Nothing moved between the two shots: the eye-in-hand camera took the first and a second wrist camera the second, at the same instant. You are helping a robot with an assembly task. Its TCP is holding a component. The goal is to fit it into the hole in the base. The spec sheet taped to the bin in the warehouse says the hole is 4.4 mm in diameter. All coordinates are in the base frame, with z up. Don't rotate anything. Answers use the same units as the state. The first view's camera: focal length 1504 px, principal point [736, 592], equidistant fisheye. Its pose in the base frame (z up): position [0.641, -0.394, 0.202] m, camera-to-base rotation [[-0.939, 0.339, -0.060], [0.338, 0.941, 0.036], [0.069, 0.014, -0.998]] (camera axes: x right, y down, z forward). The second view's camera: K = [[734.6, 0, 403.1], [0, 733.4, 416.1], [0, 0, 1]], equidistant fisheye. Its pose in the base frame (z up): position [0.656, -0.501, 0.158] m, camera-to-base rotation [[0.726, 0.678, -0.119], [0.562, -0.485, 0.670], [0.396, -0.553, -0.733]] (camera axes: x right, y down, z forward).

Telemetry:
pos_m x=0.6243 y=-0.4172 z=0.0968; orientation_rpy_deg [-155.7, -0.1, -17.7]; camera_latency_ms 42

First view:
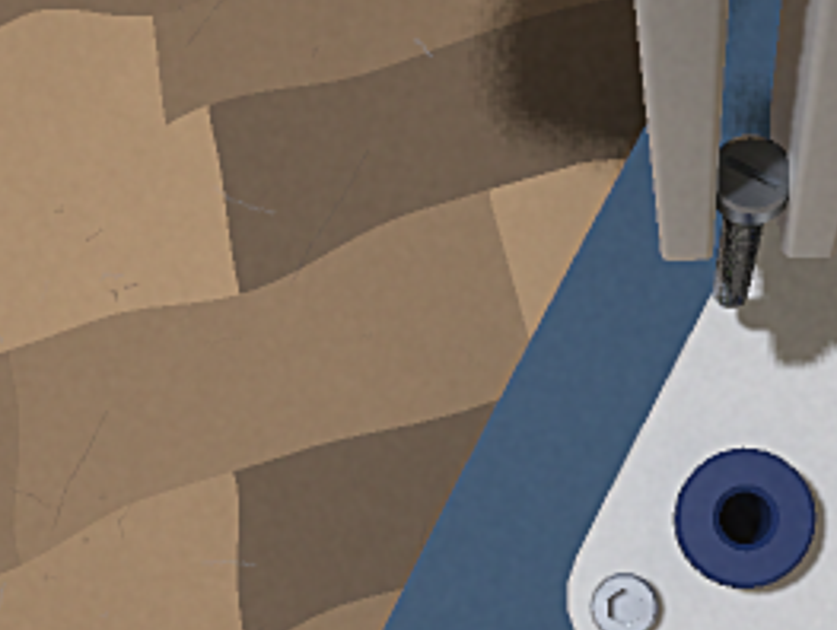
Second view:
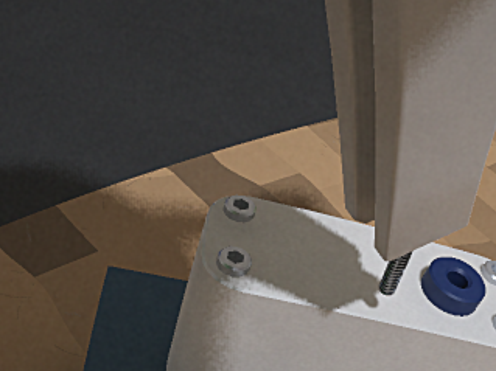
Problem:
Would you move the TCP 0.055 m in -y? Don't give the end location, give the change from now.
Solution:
x=0.0000 y=-0.0550 z=0.0000
